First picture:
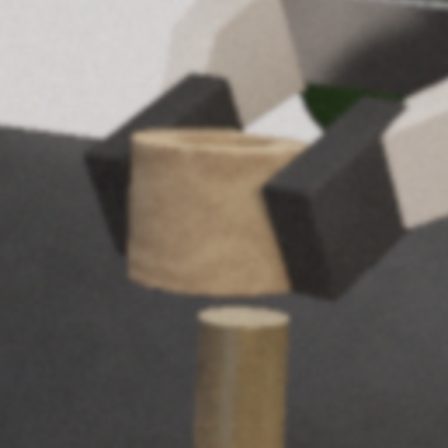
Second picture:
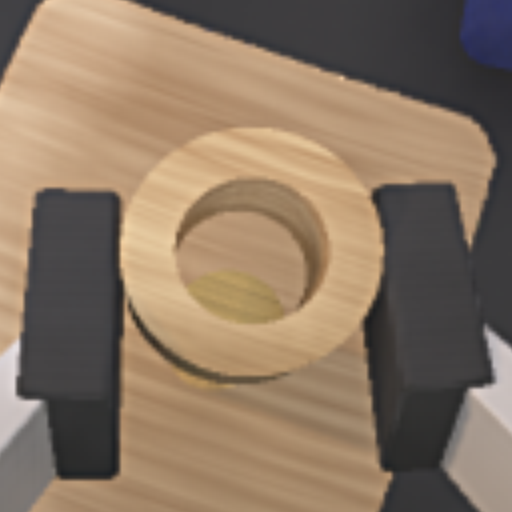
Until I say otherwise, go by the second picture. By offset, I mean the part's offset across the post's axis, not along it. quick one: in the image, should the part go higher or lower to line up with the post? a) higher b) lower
b
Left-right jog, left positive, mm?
0.9 mm
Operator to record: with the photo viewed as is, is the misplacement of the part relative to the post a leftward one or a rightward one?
Rightward
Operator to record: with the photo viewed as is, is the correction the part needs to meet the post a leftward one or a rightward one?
Leftward
